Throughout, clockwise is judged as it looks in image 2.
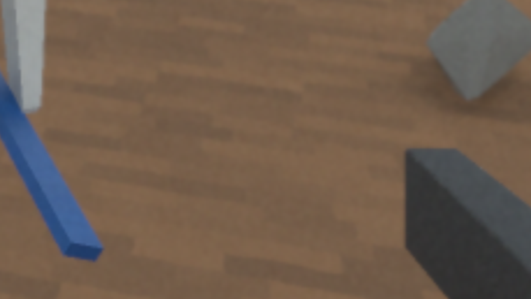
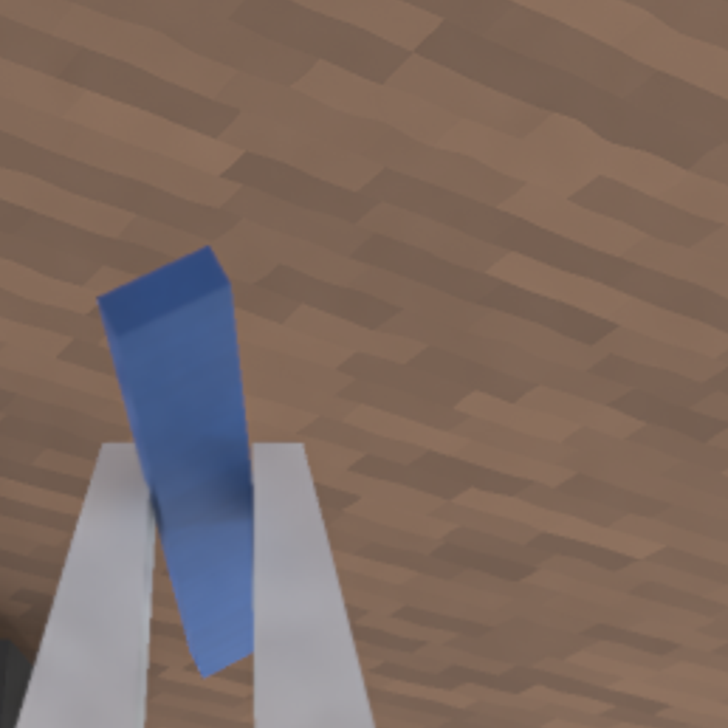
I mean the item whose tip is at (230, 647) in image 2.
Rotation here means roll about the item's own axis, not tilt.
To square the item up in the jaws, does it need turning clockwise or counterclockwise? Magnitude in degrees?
clockwise, 27°
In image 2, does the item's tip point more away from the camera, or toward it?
away
